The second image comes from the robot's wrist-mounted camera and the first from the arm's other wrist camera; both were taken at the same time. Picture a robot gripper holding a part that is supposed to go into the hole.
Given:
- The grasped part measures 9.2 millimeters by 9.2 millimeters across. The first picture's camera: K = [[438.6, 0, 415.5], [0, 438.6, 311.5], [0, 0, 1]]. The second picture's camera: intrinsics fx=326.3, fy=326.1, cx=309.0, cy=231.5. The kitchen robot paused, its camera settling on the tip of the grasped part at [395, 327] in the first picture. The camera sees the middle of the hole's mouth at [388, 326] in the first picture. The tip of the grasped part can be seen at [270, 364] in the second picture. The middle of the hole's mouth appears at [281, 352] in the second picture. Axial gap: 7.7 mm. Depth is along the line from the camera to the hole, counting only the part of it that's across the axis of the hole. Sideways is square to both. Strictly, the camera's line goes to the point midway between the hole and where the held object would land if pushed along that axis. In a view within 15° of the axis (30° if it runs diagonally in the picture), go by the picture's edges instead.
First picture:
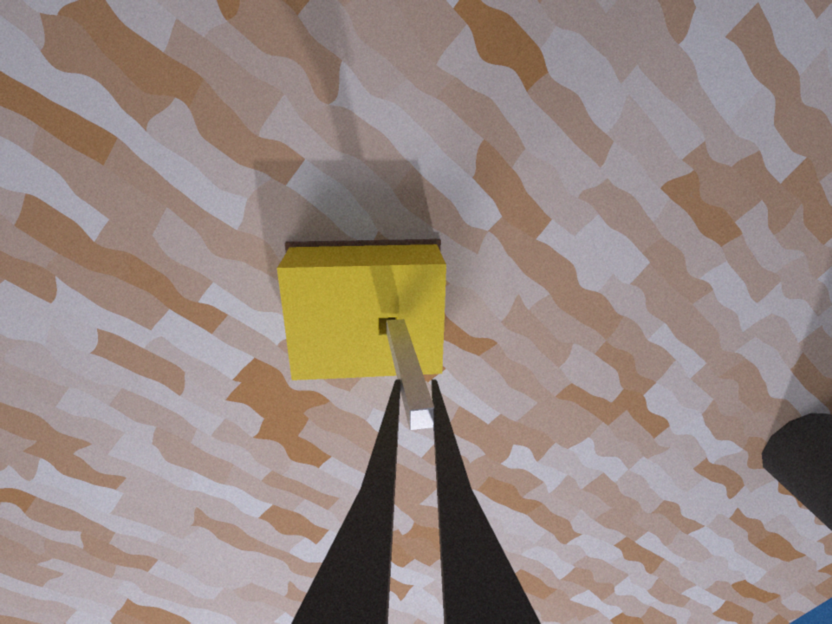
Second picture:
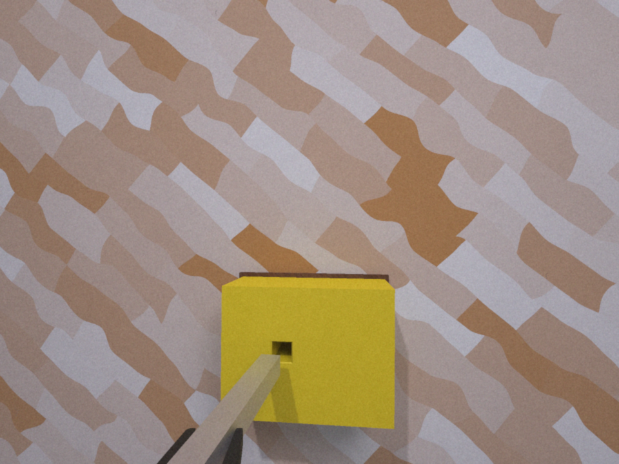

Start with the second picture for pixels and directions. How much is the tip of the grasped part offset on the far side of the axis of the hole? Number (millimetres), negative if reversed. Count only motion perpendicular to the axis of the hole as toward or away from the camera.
4.3

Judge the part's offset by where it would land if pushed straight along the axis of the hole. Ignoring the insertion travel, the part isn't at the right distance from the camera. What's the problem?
It's too far from the camera.

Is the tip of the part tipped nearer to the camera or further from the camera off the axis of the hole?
Nearer

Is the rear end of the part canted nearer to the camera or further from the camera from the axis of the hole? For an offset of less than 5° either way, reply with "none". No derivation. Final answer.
none

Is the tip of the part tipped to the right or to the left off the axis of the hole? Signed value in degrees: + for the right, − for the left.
3.9

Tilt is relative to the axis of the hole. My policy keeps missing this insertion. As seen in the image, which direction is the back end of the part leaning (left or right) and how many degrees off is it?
Left, 3.9 degrees
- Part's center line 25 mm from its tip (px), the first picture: [402, 350]
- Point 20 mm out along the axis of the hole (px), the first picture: [389, 343]
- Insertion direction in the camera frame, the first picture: [-0.09, -0.42, 0.91]
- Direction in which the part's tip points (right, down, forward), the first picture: [-0.17, -0.41, 0.90]
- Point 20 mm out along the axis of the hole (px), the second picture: [273, 368]
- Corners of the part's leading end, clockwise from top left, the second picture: [262, 354], [279, 355], [279, 373], [262, 372]
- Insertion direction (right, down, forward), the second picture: [0.09, 0.01, 1.00]
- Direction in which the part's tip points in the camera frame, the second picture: [0.17, 0.00, 0.99]
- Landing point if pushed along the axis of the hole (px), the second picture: [274, 357]
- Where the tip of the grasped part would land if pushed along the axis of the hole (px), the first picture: [394, 320]
